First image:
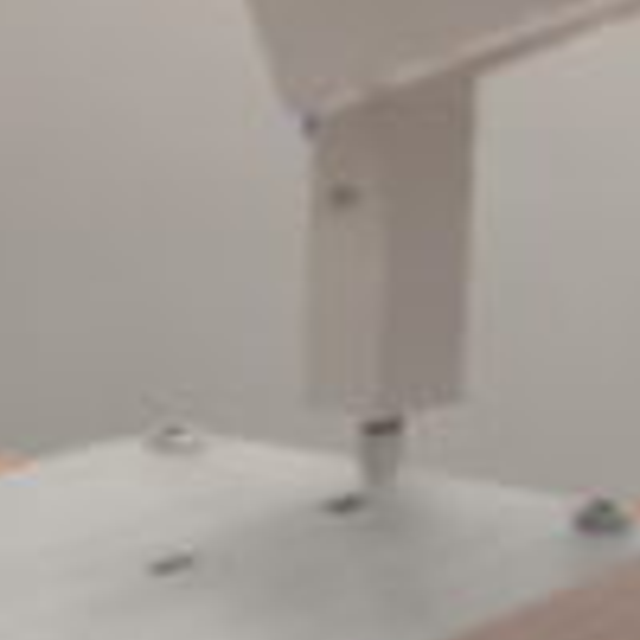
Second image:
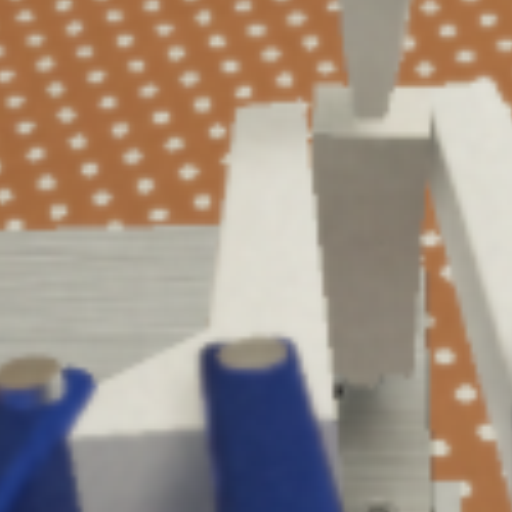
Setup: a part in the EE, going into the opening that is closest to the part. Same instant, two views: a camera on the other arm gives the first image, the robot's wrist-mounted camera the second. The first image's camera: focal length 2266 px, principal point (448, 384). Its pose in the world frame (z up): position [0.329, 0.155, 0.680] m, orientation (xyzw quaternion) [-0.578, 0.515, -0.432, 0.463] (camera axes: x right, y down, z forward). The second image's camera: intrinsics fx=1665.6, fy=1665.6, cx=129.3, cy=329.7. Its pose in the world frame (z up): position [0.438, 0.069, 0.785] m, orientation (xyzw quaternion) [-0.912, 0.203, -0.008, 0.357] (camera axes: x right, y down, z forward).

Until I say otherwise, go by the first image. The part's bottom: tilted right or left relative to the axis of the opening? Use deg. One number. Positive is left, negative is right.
1.5

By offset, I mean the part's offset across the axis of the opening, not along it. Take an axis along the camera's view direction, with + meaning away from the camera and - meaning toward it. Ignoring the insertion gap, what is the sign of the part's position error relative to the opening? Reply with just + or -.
+

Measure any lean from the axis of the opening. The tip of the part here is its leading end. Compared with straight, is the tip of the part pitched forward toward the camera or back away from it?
The tip is pitched forward toward the camera.

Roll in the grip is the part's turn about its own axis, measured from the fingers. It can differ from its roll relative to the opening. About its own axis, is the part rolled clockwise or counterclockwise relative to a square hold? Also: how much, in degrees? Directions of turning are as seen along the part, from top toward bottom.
Unclear from this view: probably between 36.0° clockwise and 1.0° clockwise. A closer look or another angle would help.

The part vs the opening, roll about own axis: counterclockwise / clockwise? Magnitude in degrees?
Hard to tell from this view: probably between 9.0° clockwise and 25.0° counterclockwise. I'd look again from closer, or from another side.
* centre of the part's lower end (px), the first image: (380, 478)
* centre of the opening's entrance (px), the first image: (345, 504)
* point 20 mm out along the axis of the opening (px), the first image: (349, 228)
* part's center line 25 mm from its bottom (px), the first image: (394, 138)
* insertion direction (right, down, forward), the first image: [-0.02, 0.98, 0.20]
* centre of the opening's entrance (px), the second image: (321, 390)
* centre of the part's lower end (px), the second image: (362, 383)
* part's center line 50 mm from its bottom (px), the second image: (374, 25)
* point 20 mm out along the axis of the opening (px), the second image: (313, 267)
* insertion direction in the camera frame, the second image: [0.13, 0.65, 0.74]
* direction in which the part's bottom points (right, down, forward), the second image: [0.08, 0.66, 0.75]
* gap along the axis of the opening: 1 mm
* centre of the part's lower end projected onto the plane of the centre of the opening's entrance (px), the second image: (362, 389)
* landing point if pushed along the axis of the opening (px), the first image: (380, 491)

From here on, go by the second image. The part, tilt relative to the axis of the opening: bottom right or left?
left
